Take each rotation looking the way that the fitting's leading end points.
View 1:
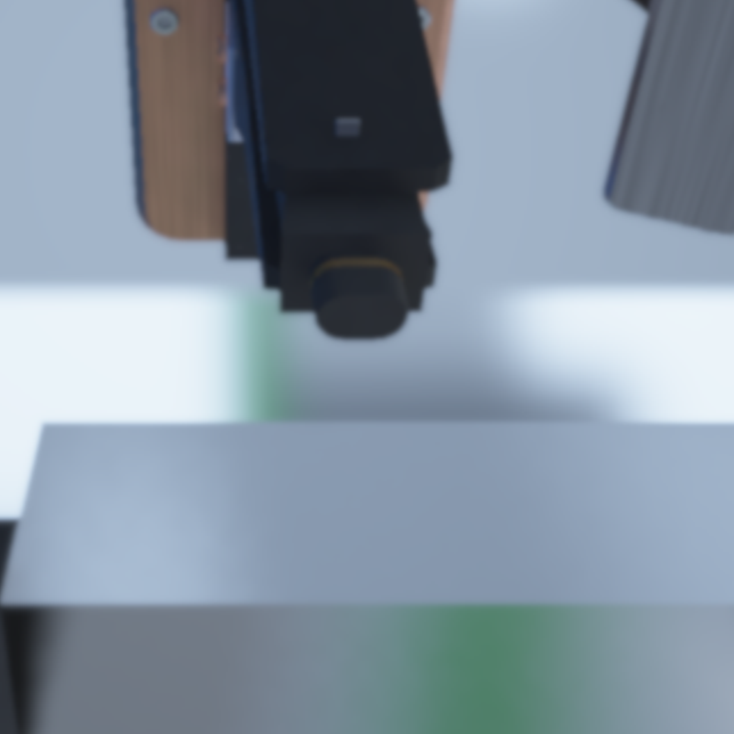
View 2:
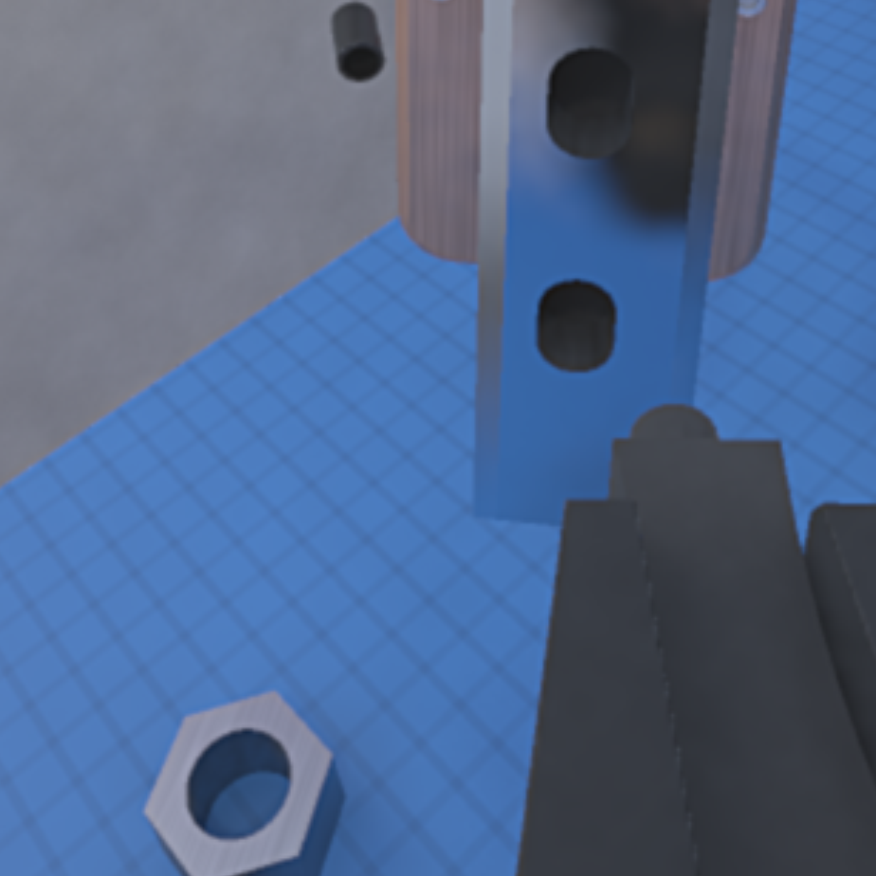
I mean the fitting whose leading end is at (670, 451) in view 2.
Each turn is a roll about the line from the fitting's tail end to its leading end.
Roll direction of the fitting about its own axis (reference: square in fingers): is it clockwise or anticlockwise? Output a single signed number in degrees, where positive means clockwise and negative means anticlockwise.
0
